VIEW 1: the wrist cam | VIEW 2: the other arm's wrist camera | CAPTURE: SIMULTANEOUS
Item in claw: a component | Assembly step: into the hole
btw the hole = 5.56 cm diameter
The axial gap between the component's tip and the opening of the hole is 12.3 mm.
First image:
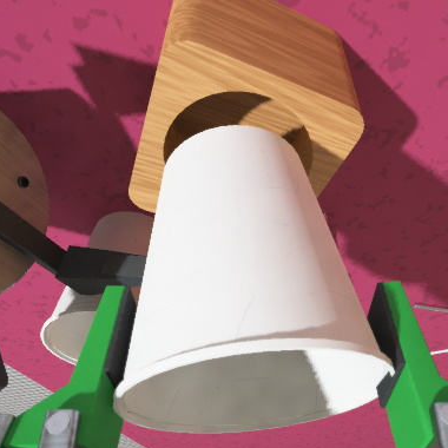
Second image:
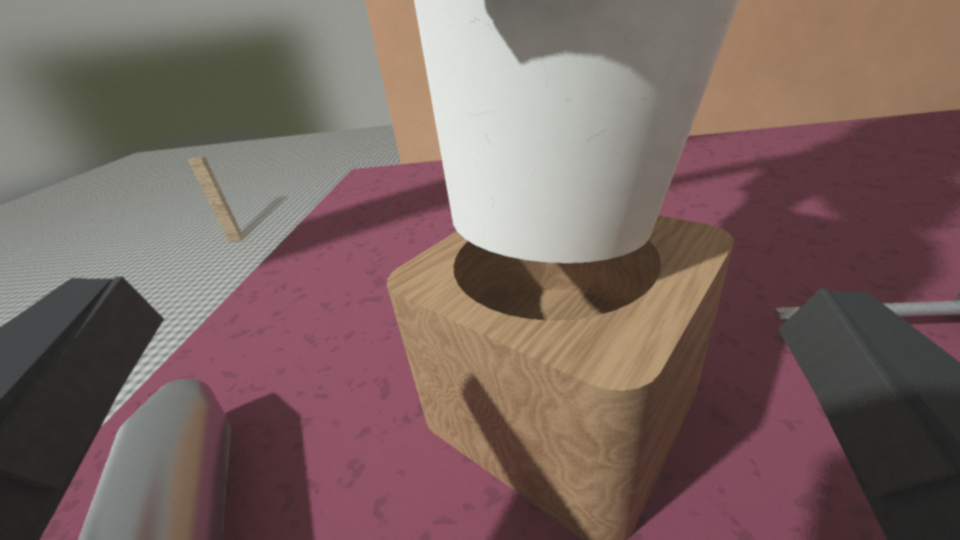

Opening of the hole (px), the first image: (238, 161)
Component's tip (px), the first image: (234, 182)
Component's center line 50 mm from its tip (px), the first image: (247, 306)
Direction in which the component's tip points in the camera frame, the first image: [-0.11, -0.86, 0.51]
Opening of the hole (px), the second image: (552, 256)
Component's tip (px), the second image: (549, 218)
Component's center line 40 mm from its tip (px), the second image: (564, 40)
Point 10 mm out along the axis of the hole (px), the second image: (551, 223)
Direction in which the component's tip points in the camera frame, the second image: [0.00, 0.88, 0.48]
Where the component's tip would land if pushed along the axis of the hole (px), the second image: (550, 258)
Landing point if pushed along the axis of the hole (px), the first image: (234, 160)
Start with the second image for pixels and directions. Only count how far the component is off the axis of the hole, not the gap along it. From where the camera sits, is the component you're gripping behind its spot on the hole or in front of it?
In front
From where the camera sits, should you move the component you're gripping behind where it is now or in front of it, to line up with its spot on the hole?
Behind
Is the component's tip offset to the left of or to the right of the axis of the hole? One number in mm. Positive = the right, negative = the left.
-1
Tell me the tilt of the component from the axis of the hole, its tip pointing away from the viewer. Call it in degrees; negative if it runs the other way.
-4
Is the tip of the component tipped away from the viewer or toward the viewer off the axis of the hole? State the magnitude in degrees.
Toward, 4°
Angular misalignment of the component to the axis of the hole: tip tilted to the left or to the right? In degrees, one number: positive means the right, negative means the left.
-6
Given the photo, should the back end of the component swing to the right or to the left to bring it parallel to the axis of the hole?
Left
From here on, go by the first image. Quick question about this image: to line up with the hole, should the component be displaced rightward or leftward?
It should be displaced rightward.
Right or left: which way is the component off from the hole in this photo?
It's off to the left.
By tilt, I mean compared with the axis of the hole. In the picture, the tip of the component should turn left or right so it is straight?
right
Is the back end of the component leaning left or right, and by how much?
Right, 5°
